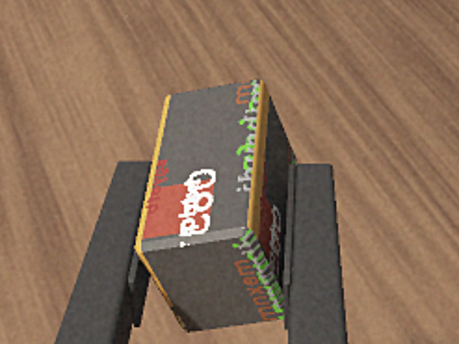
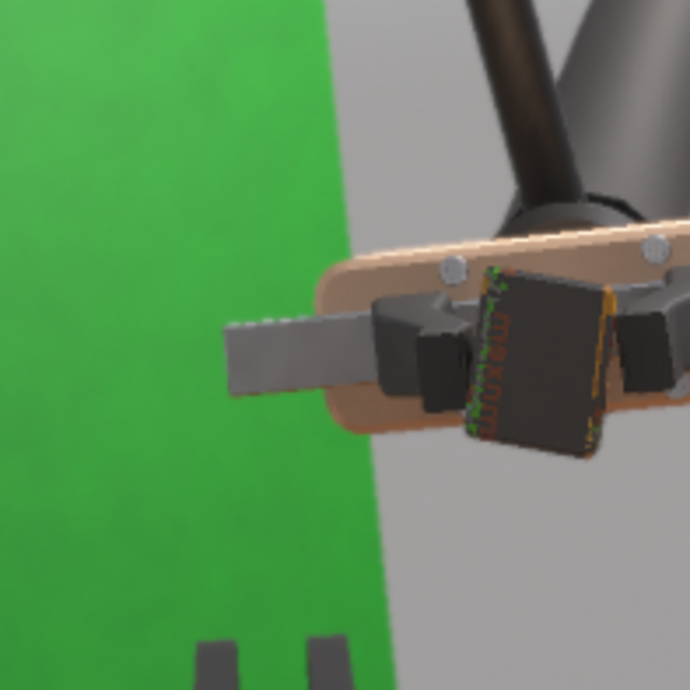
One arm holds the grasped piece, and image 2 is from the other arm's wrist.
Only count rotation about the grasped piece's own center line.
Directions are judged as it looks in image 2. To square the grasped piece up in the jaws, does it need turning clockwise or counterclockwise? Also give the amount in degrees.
15.0° counterclockwise
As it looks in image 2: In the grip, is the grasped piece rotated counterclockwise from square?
No
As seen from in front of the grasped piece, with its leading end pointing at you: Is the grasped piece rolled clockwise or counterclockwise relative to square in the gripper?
Clockwise
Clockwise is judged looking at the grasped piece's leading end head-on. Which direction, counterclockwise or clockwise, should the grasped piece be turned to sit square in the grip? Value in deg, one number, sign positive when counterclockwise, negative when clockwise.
+15.0
